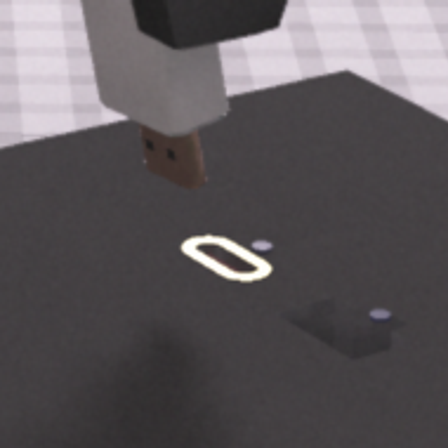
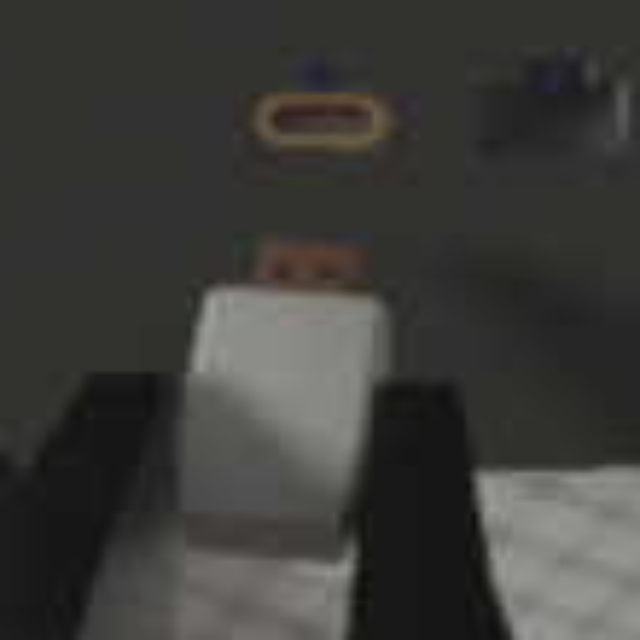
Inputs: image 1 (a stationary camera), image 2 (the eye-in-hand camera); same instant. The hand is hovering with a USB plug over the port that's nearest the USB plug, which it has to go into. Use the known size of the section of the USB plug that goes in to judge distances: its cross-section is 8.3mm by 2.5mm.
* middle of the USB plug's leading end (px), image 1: [176, 176]
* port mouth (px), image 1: [226, 258]
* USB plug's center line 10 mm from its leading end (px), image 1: [159, 80]
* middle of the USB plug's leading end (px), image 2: [313, 251]
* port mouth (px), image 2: [322, 120]
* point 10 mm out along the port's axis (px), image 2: [312, 193]
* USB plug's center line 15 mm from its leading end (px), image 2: [285, 401]
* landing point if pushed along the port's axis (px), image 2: [322, 179]
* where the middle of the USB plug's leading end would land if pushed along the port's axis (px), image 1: [174, 270]

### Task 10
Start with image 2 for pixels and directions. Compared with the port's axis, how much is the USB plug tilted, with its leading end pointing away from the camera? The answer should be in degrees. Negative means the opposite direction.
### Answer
-11

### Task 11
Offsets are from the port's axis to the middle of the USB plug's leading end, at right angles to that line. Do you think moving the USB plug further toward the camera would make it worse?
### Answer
No

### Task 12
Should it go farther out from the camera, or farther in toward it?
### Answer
Farther in toward the camera, 6.0 mm.

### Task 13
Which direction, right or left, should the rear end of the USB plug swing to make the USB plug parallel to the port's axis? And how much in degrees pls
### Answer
3° right
